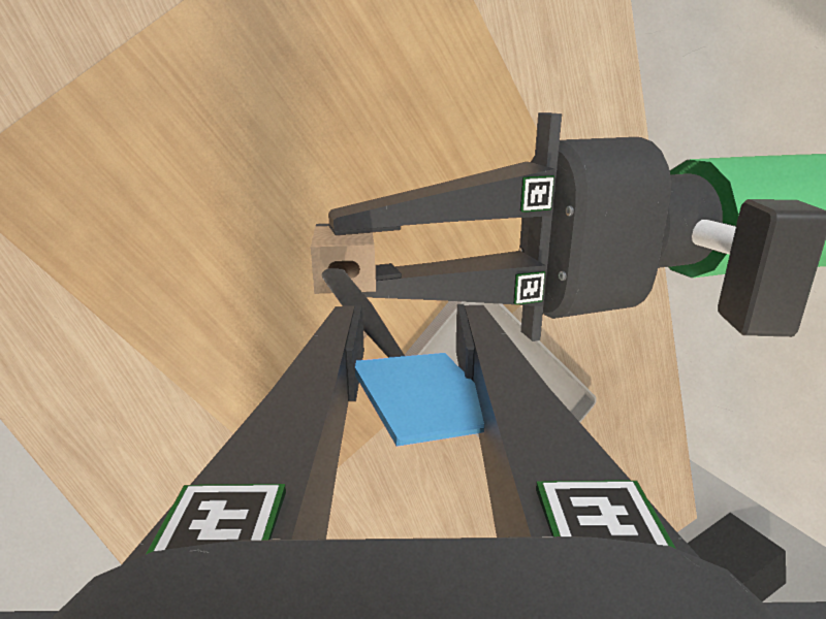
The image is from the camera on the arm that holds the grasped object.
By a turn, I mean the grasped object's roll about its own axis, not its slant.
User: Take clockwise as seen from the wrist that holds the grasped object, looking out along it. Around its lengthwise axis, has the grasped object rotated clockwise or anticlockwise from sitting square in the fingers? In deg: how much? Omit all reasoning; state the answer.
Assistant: Clockwise, 6°
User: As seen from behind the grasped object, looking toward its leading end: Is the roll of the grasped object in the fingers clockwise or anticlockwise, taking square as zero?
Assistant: Clockwise
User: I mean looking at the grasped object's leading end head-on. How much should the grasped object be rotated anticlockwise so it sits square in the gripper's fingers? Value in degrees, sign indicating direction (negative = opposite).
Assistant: -6
